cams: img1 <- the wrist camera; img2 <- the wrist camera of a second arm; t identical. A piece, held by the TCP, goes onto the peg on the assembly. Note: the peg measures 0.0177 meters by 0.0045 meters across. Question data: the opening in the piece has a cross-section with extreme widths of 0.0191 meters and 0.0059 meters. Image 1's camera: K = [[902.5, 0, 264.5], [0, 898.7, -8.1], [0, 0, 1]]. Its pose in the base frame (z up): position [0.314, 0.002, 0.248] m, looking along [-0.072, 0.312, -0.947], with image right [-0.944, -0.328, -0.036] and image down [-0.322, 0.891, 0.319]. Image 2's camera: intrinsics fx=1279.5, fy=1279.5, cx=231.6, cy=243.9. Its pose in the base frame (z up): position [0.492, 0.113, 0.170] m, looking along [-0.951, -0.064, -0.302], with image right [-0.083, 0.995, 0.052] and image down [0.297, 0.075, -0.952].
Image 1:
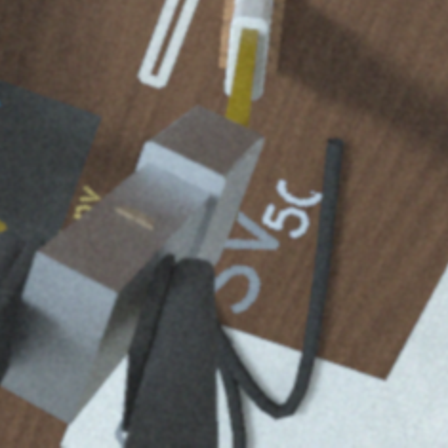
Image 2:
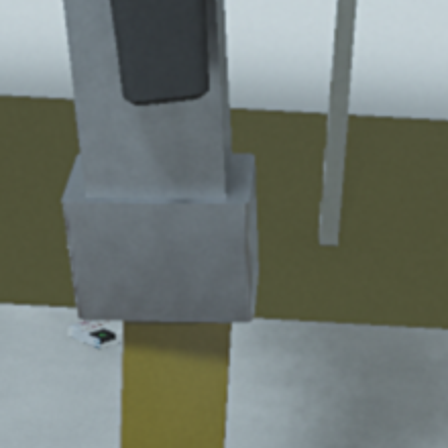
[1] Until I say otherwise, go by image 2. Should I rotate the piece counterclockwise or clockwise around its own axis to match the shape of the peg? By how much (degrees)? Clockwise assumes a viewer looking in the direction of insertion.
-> counterclockwise, 13°
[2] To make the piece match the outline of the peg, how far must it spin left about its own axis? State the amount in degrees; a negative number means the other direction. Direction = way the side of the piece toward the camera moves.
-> -13
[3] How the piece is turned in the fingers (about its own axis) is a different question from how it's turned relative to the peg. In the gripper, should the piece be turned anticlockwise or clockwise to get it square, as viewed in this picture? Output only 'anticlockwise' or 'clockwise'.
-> anticlockwise
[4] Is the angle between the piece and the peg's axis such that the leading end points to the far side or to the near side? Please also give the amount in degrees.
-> far side, 16°
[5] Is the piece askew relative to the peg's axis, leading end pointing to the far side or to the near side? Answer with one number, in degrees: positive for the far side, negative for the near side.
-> 16
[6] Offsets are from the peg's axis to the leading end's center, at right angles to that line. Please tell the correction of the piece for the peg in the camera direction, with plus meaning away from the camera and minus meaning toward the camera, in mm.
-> +4.3 mm
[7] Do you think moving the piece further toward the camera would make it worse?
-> Yes
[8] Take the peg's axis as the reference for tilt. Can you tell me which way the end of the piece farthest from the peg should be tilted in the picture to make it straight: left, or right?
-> Right
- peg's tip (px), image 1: (230, 179)
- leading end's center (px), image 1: (206, 183)
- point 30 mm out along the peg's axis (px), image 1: (216, 274)
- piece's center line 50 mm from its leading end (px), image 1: (77, 315)
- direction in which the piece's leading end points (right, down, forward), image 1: [0.29, -0.15, 0.95]
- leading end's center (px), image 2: (169, 295)
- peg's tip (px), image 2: (177, 319)
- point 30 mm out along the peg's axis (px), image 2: (184, 141)
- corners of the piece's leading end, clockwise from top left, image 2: (92, 267), (258, 270), (253, 324), (76, 321)
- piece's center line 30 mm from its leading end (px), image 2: (156, 130)
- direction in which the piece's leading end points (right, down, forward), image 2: [0.04, 0.83, 0.56]
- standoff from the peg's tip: 5.8 mm
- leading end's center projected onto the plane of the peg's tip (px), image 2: (168, 328)
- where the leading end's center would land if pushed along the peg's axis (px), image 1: (209, 168)
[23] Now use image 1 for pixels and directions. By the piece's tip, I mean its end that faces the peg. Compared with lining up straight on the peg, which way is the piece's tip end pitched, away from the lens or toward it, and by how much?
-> Away from the lens, 7°
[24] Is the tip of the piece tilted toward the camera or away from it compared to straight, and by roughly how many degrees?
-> Away from the camera, 7°
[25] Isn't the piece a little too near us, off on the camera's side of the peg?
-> Yes
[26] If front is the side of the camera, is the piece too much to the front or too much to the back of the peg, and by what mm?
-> Too much to the front, 1.6 mm.
